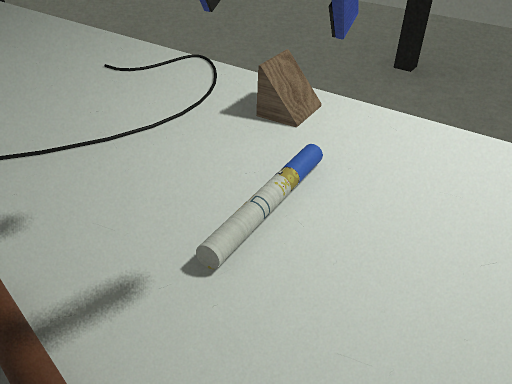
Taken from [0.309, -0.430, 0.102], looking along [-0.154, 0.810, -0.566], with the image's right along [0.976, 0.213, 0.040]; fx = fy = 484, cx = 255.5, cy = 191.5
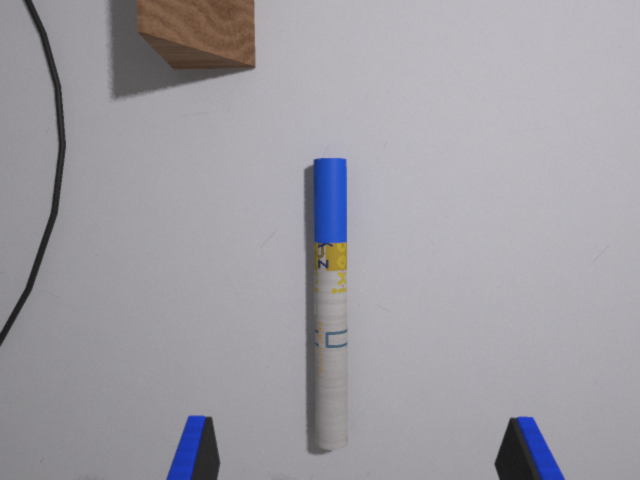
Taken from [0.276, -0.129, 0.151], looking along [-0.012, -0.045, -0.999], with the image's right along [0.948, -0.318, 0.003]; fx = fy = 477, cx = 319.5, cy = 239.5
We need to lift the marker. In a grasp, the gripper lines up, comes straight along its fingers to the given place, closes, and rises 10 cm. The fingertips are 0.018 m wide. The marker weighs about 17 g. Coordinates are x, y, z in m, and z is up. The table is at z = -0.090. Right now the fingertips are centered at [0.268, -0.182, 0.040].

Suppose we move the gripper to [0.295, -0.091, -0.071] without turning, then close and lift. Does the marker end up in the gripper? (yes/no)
no

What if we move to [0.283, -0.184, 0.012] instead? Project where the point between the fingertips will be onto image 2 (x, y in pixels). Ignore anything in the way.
[401, 384]

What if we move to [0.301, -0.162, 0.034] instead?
[458, 313]
